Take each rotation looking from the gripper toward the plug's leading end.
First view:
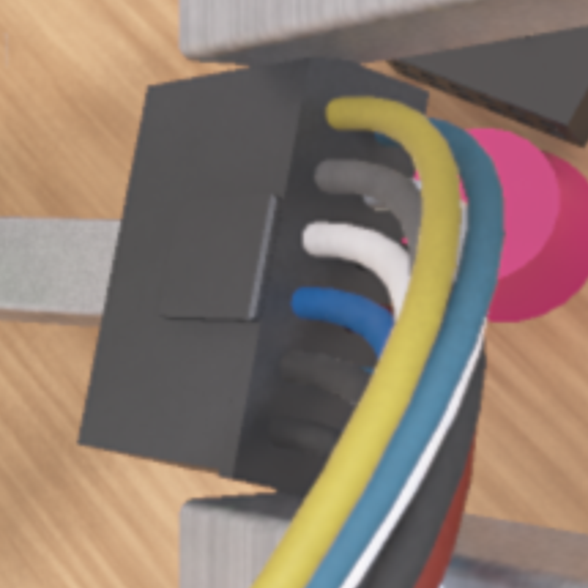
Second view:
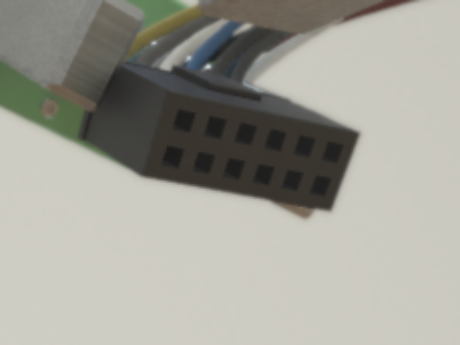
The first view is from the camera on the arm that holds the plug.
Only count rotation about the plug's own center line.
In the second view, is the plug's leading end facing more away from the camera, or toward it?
Toward

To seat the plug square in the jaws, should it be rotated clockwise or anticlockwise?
Anticlockwise

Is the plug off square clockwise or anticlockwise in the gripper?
Clockwise
